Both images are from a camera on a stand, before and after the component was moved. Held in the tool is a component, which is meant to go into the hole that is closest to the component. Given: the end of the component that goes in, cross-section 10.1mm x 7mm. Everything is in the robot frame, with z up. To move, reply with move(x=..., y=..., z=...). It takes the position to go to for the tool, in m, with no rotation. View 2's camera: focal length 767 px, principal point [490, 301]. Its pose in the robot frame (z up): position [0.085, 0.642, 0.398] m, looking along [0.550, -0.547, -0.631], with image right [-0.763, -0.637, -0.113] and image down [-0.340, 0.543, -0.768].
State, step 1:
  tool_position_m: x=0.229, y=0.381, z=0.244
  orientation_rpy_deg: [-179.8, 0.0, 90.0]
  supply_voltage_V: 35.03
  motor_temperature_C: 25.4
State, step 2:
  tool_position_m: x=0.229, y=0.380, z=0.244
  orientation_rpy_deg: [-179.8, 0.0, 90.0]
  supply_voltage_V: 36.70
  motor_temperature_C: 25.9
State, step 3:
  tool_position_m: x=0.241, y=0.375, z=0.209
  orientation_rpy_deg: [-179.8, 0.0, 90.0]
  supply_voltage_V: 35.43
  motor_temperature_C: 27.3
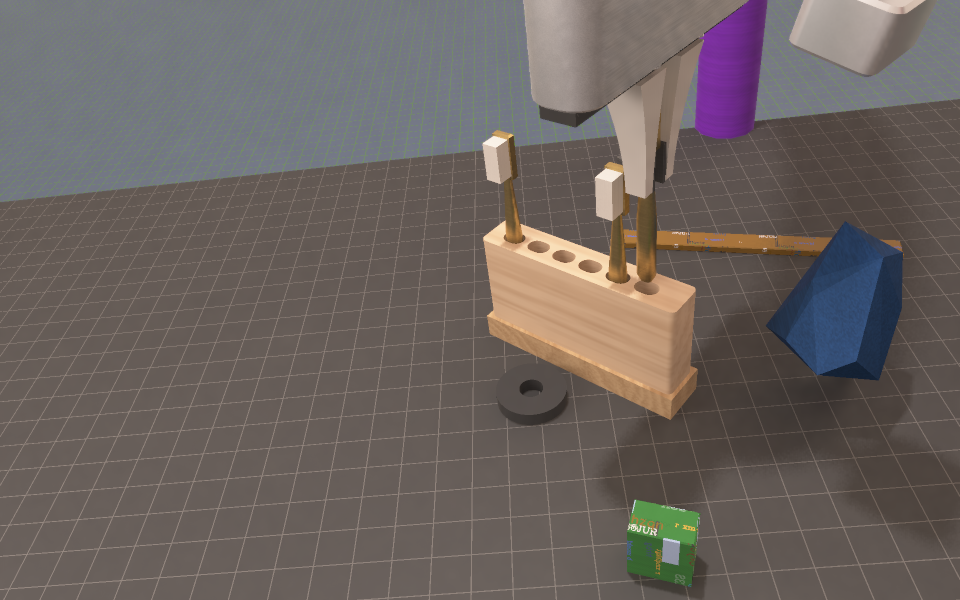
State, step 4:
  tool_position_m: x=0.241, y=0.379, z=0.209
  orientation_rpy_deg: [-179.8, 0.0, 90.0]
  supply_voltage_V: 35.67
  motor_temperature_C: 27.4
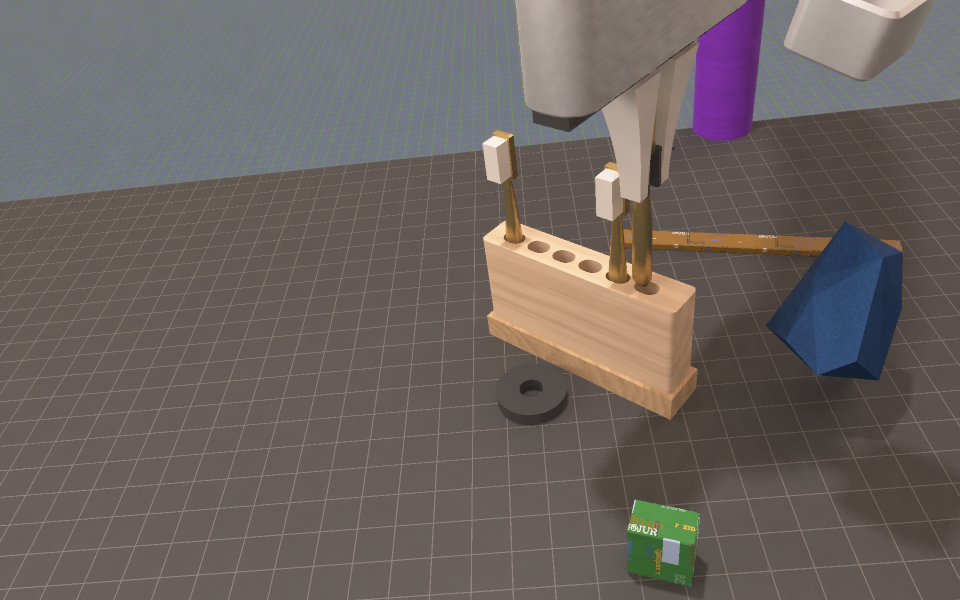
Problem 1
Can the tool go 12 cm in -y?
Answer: move(x=0.241, y=0.259, z=0.209)
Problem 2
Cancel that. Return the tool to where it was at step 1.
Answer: move(x=0.229, y=0.381, z=0.244)
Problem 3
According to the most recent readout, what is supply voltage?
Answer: 35.67 V
